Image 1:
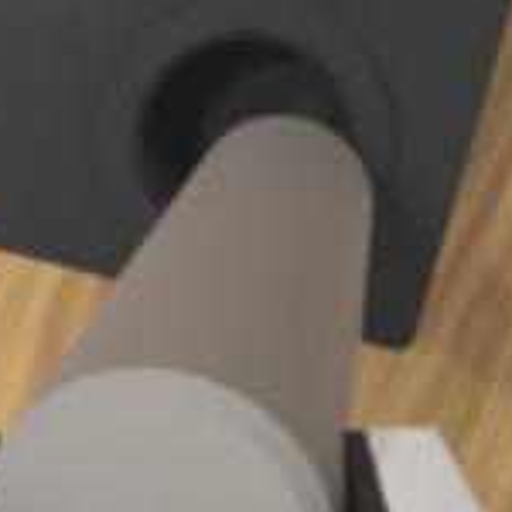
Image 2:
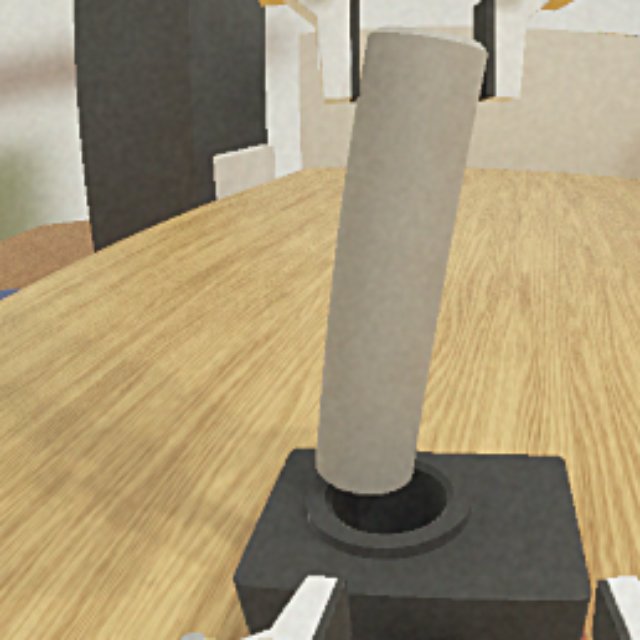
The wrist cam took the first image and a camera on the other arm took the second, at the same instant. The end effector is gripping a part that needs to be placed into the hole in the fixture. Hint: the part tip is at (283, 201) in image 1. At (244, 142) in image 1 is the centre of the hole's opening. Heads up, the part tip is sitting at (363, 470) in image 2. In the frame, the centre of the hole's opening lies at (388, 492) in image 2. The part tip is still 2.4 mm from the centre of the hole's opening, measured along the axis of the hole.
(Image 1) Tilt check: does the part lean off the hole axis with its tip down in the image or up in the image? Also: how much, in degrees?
0°
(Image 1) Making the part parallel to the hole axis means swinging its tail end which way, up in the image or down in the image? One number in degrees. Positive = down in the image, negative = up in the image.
0
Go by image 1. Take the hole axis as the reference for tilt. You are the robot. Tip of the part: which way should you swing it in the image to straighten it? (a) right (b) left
b
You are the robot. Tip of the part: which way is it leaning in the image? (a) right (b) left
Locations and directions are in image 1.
a
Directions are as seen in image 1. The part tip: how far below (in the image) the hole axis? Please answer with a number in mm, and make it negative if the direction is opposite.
10
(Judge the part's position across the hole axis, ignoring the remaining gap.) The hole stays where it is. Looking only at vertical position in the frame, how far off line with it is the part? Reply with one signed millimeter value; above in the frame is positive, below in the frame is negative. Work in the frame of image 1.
-10 mm
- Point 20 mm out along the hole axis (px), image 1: (250, 164)
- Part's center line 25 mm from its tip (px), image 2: (371, 402)
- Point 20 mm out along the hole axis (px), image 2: (385, 438)
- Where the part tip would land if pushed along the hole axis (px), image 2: (364, 477)
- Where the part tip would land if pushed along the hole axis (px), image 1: (281, 198)
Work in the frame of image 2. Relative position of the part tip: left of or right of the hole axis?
Left
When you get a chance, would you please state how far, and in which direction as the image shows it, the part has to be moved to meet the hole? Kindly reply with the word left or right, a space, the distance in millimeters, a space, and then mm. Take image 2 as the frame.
right 8 mm
